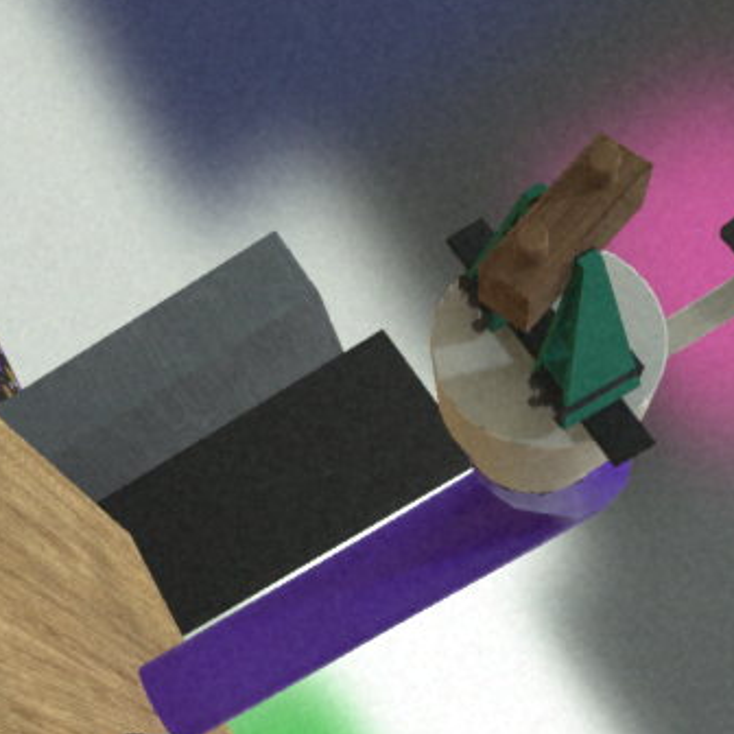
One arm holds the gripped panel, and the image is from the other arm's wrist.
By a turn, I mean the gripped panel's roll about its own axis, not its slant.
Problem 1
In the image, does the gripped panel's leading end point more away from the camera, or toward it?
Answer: toward
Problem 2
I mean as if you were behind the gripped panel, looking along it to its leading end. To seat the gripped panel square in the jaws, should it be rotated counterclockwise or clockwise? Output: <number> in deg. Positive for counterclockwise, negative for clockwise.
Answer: 17.2
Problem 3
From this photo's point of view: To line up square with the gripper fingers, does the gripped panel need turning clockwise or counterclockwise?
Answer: clockwise
